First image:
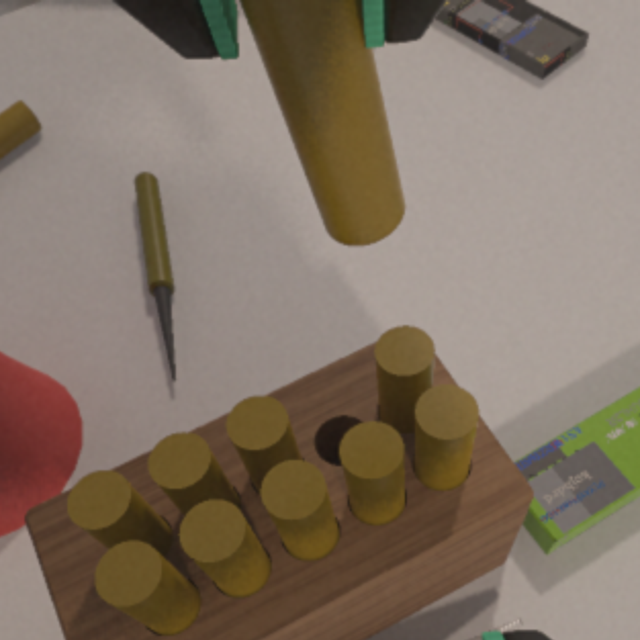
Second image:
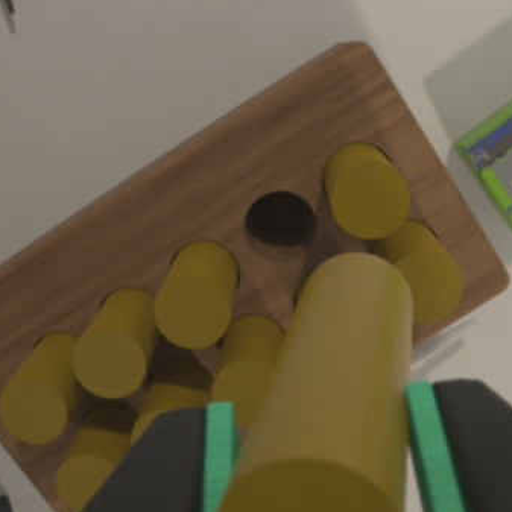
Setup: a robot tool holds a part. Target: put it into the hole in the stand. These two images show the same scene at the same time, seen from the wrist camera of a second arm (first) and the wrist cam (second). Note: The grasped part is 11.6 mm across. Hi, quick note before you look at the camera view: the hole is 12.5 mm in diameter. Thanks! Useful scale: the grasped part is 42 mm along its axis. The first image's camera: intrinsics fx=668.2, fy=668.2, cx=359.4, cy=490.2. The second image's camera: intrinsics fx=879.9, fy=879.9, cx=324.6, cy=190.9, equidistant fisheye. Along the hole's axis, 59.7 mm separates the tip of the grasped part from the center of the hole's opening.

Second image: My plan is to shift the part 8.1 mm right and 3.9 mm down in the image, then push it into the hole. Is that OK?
Not yet. That move goes the wrong way. Swing the part's back end 9° right and 3° up in the image, pivoting on its tip. Move the part 8.1 mm left and 3.9 mm down in the image. Then slide it straight in.
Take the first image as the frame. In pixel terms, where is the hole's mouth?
[342, 440]
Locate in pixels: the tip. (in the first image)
[364, 212]
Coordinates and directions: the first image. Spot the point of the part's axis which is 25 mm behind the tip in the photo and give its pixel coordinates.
[312, 35]
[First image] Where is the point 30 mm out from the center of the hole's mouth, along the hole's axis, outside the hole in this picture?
[327, 360]
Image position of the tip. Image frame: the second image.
[356, 305]
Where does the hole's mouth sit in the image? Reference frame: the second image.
[280, 226]
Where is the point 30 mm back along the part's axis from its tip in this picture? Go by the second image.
[327, 445]
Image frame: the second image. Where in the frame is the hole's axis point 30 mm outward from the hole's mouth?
[280, 271]
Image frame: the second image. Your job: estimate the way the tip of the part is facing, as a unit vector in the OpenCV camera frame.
[0.10, -0.22, 0.97]
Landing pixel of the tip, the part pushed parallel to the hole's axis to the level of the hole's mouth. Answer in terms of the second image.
[327, 204]
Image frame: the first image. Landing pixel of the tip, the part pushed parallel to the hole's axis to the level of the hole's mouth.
[380, 425]
